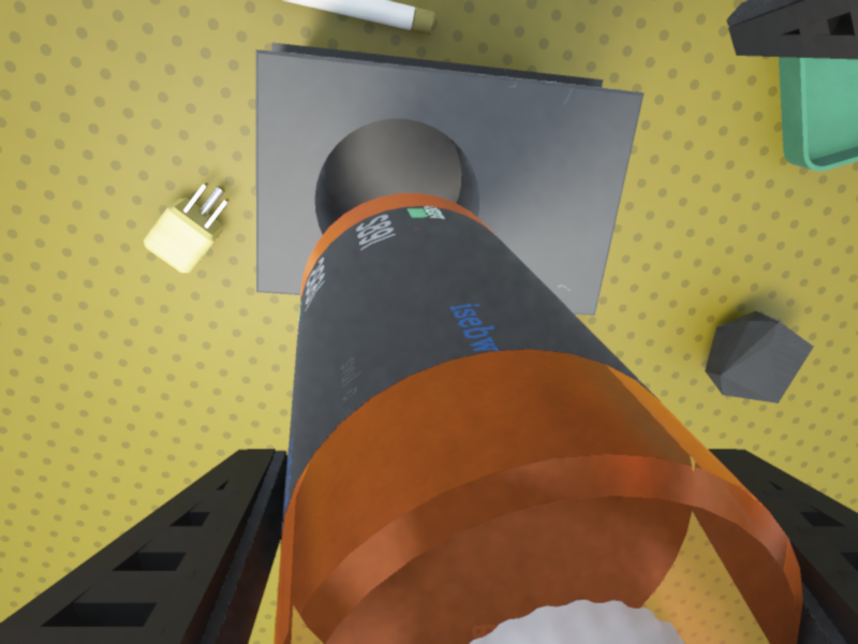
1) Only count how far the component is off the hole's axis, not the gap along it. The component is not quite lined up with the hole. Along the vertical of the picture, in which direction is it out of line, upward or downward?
Downward

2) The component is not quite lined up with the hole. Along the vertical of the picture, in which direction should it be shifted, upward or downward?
Upward

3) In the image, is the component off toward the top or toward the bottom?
Bottom

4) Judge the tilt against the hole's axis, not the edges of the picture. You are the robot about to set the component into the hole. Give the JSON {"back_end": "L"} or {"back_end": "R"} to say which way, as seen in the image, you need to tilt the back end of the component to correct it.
{"back_end": "L"}

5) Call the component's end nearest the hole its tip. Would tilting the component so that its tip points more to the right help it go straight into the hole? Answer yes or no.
yes
